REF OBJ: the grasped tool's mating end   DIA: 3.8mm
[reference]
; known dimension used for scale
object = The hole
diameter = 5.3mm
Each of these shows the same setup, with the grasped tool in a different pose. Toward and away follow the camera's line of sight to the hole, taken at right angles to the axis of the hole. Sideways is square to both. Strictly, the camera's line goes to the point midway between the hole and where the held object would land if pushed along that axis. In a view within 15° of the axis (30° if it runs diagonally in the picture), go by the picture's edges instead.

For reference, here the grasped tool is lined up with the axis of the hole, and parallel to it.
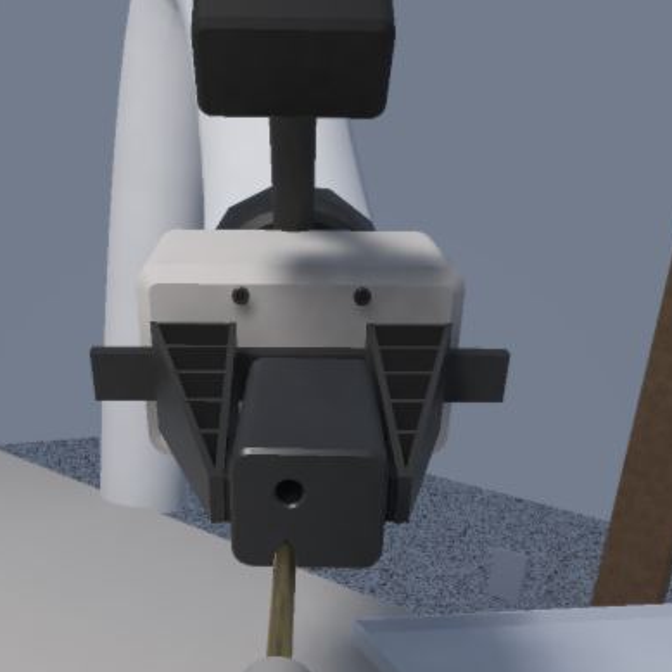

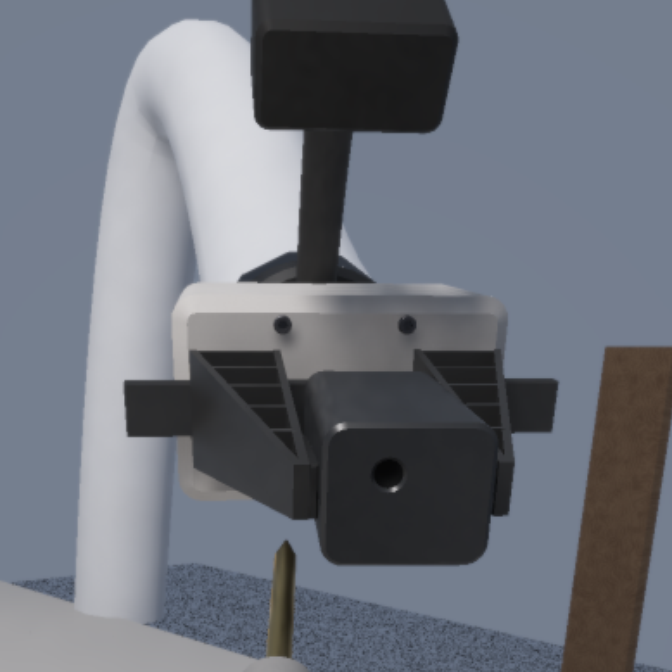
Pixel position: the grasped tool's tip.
[286, 540]

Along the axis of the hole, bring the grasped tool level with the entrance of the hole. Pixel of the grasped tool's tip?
[285, 535]

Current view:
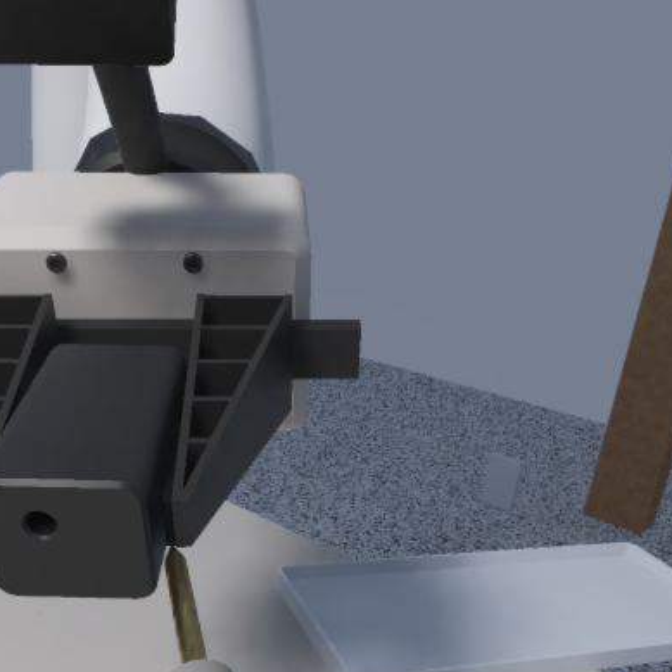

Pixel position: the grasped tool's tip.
[172, 545]

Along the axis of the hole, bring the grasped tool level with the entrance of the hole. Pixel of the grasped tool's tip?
[174, 537]

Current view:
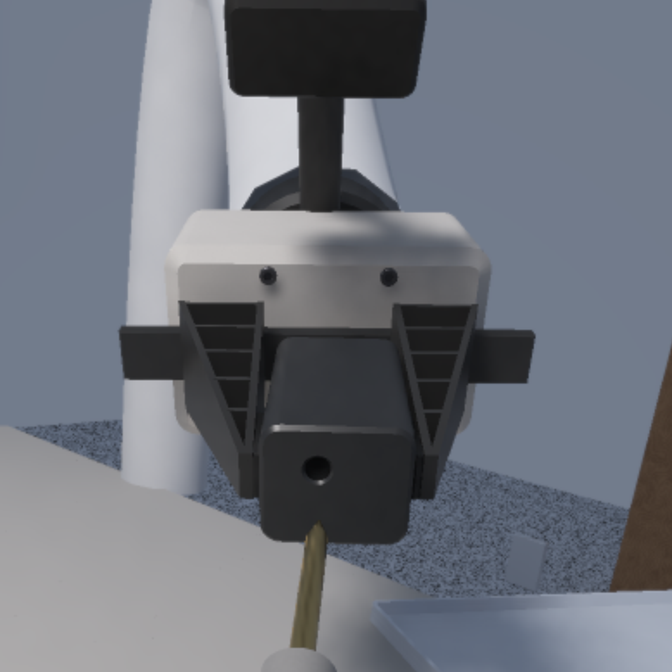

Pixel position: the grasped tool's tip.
[319, 521]

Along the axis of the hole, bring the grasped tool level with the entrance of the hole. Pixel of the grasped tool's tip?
[321, 461]

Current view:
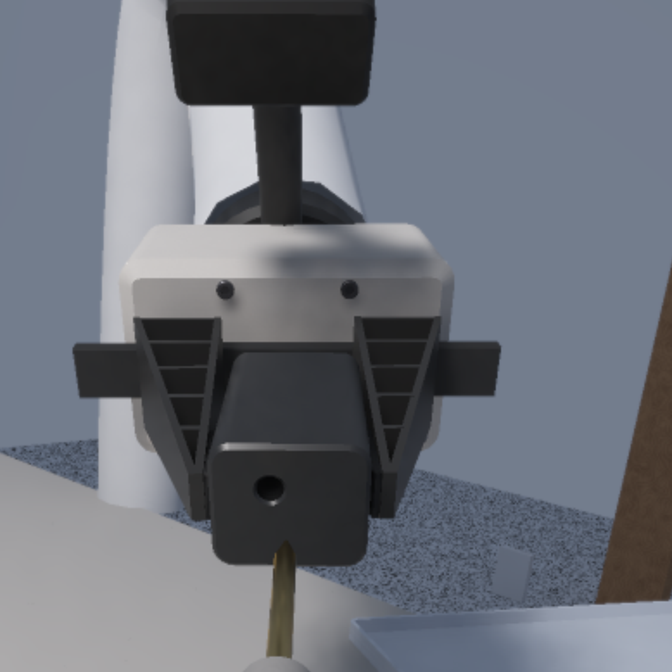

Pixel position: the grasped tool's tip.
[286, 540]

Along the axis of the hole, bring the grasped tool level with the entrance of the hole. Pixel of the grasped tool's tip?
[288, 502]

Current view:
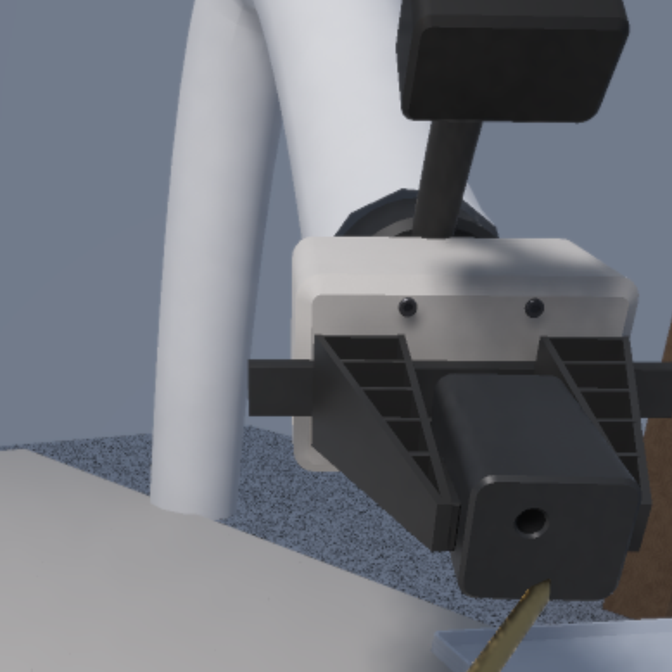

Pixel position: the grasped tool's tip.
[549, 580]

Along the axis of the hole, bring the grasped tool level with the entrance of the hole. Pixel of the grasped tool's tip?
[525, 526]

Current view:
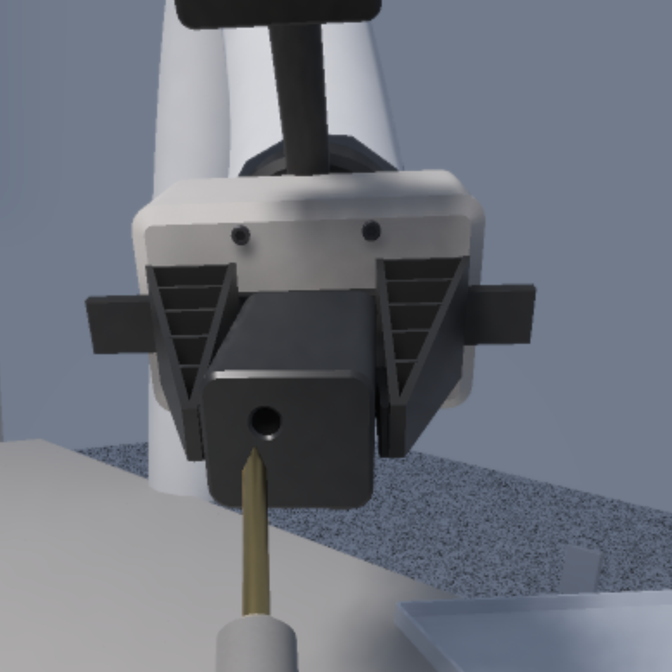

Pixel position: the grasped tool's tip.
[254, 447]

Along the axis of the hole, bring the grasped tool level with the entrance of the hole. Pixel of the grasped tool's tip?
[265, 416]

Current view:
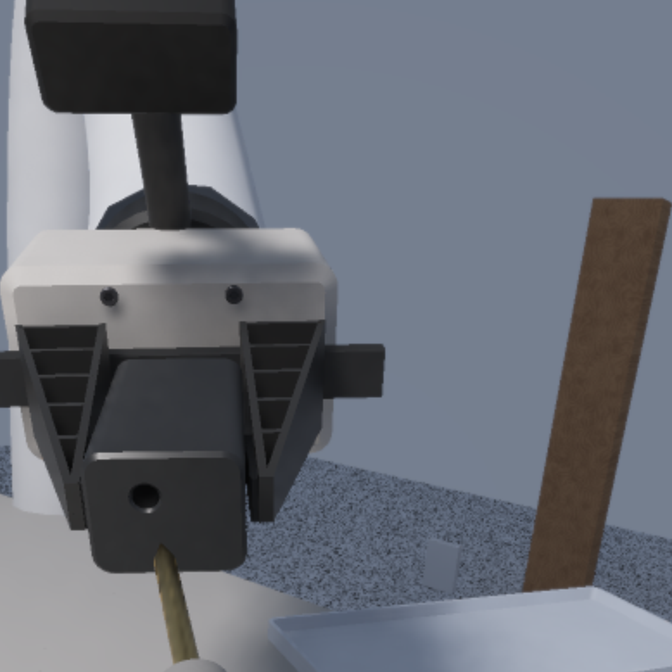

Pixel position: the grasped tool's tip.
[161, 544]

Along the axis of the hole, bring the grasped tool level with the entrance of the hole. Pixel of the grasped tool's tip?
[167, 499]
